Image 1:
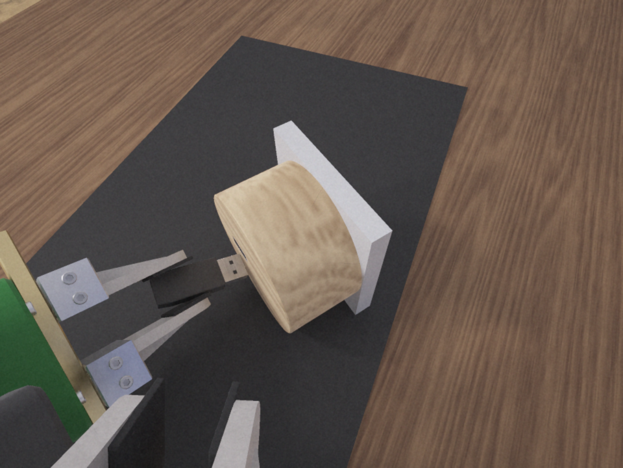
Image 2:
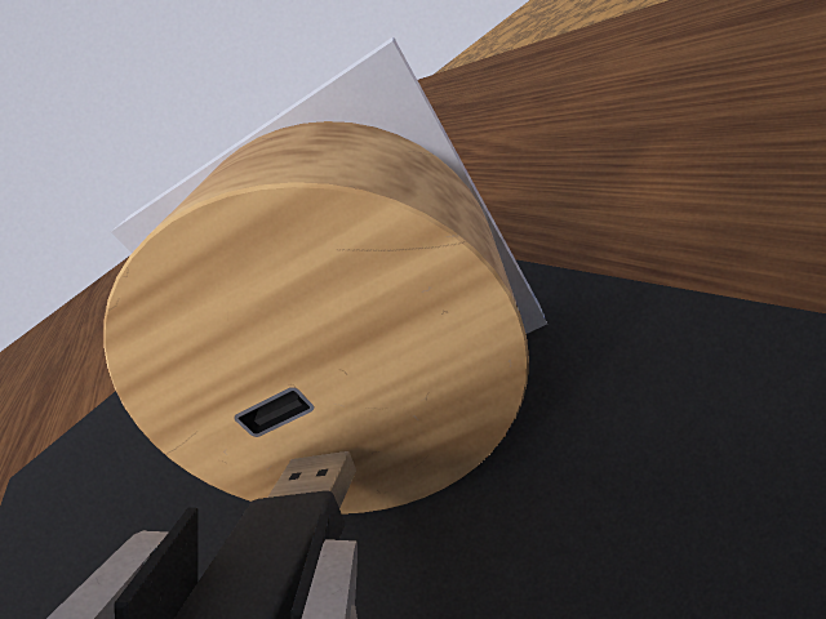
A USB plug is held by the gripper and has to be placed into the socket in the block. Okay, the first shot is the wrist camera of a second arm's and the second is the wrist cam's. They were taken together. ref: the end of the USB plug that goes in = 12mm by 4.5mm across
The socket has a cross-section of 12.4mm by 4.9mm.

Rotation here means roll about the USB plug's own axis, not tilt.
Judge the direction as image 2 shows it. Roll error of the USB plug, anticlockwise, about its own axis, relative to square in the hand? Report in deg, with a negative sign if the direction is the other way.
20
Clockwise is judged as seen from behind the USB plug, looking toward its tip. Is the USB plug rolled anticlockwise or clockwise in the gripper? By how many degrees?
20 degrees anticlockwise
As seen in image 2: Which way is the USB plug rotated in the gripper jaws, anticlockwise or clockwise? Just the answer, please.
anticlockwise
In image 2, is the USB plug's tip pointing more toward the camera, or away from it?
away
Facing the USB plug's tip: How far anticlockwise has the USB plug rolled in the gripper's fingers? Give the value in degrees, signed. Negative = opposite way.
-20
